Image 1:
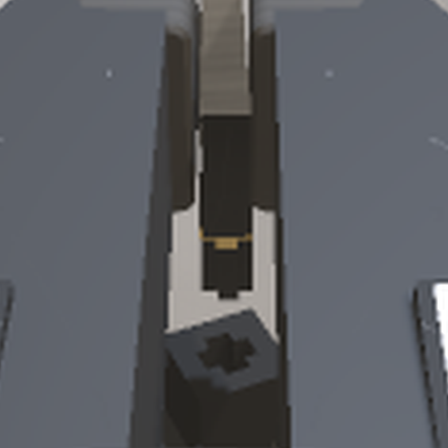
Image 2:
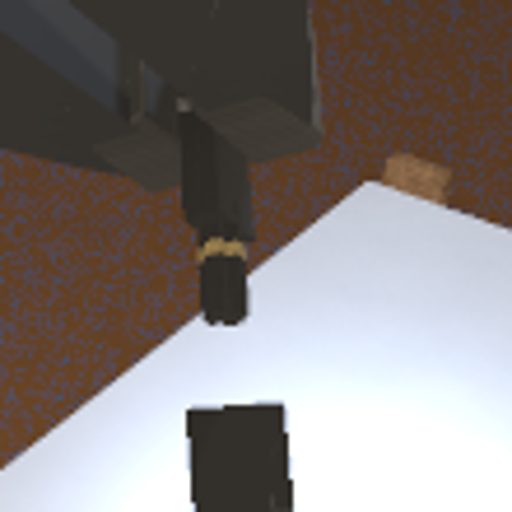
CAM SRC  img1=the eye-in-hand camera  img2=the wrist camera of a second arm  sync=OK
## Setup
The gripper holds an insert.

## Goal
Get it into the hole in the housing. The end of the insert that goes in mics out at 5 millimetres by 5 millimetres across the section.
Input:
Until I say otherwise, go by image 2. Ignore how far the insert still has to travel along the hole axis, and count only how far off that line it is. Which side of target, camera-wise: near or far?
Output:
Near.
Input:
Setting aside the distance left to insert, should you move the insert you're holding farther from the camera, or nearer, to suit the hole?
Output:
Farther
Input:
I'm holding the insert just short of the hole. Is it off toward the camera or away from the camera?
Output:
It's off toward the camera.
